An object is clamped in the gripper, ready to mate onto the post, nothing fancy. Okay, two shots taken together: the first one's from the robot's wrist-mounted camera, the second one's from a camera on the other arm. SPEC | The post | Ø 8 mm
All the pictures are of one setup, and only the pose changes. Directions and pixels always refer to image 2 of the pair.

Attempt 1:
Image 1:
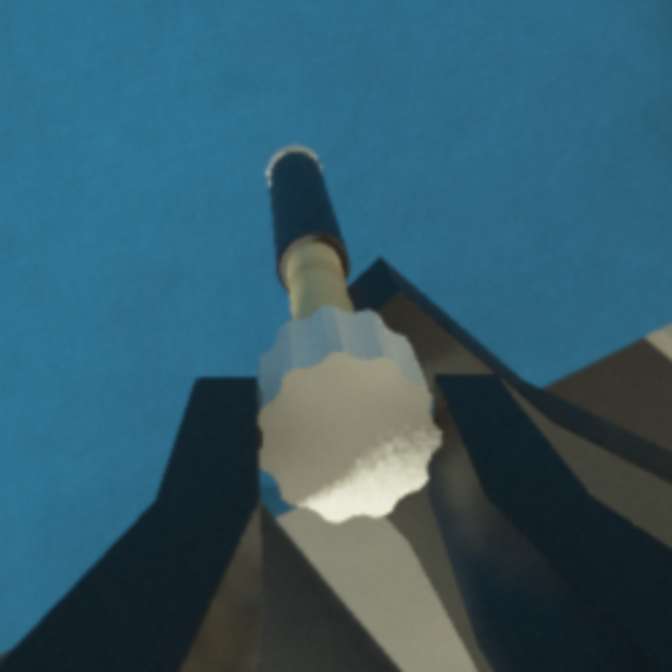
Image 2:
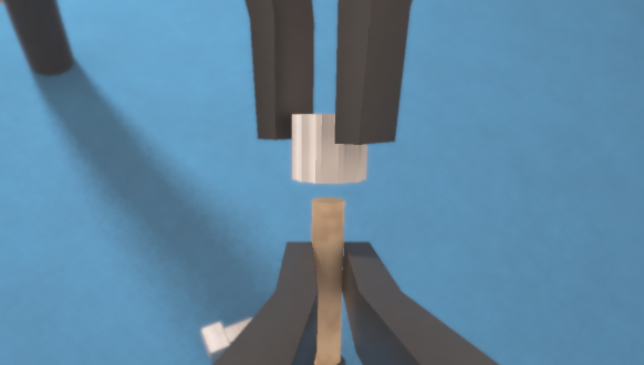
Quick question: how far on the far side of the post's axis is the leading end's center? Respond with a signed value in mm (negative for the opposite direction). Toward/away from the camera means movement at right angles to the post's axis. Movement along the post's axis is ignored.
0
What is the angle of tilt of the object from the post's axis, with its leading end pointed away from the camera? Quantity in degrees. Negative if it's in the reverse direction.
0
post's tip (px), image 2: [328, 200]
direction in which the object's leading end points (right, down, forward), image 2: [0.00, 0.97, 0.25]

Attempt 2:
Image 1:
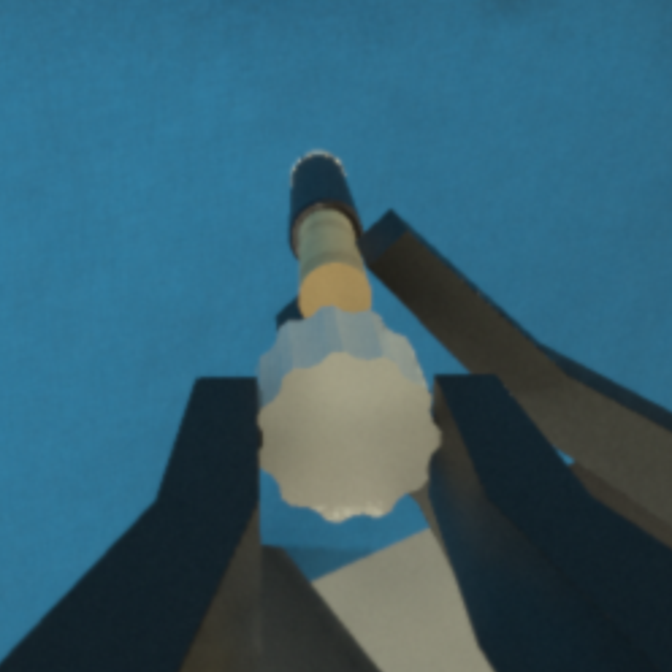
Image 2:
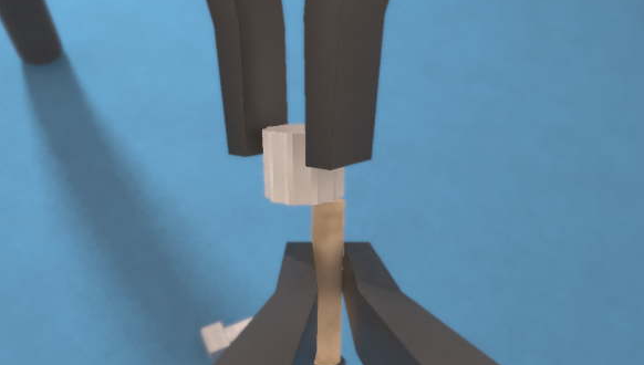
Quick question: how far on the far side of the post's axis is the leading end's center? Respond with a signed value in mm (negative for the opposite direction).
-7
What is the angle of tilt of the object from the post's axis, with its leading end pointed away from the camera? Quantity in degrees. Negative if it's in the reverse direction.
5
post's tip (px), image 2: [328, 200]
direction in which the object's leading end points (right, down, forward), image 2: [0.03, 0.94, 0.33]

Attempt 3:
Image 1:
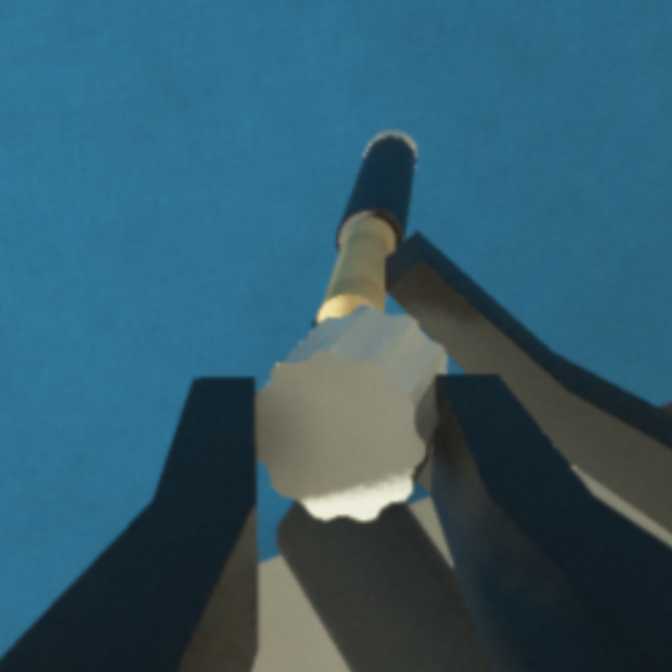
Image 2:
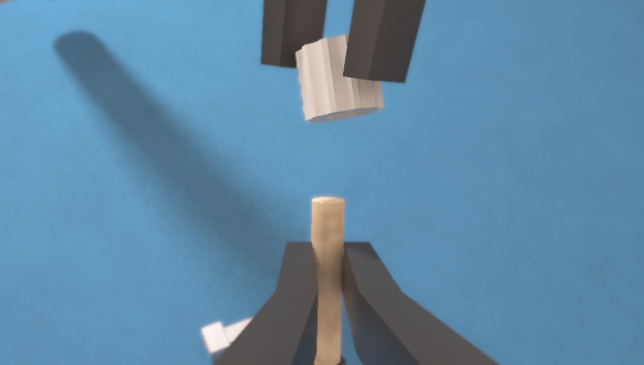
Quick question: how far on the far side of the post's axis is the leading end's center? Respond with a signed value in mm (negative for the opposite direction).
-3
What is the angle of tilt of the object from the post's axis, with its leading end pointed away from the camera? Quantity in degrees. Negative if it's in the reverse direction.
-7
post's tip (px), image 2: [328, 200]
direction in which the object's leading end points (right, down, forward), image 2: [0.15, 0.98, 0.12]

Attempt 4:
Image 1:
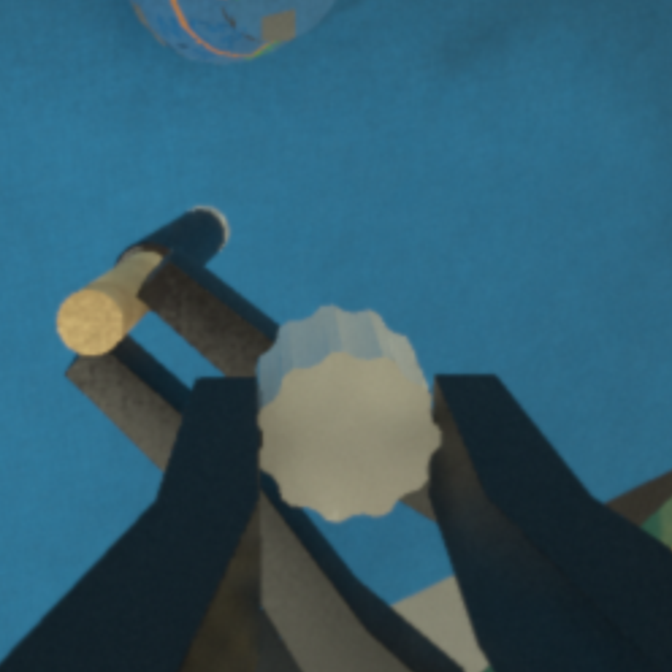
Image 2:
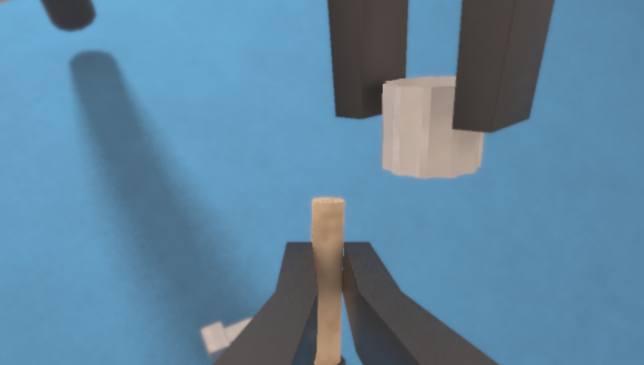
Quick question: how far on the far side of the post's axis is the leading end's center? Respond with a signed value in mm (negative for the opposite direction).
-22
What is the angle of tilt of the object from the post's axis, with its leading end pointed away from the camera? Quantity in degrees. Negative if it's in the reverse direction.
9
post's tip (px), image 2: [328, 200]
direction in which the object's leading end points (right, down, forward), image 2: [0.06, 0.92, 0.39]

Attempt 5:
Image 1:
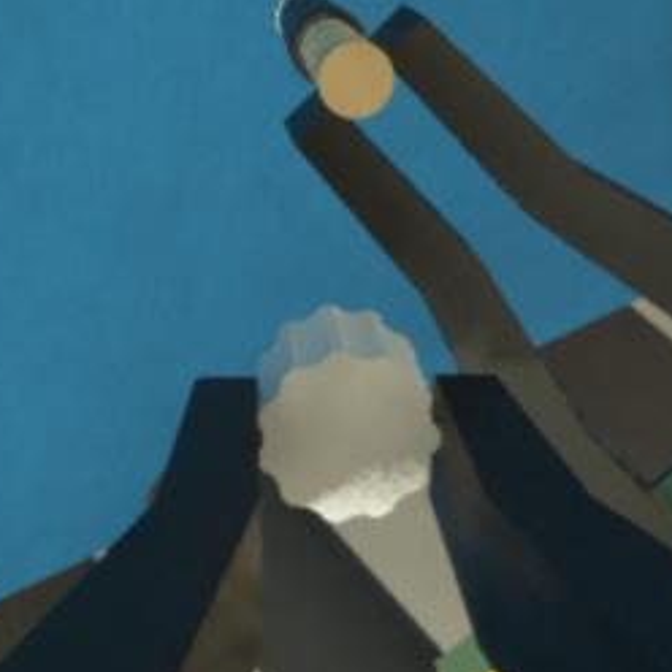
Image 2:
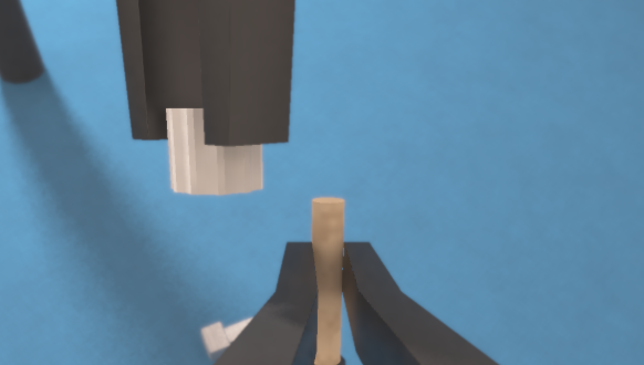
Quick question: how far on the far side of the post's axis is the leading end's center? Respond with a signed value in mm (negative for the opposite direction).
-21
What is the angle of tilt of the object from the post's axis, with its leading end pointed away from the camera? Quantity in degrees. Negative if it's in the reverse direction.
0
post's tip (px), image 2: [328, 200]
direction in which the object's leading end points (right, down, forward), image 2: [0.00, 0.97, 0.25]
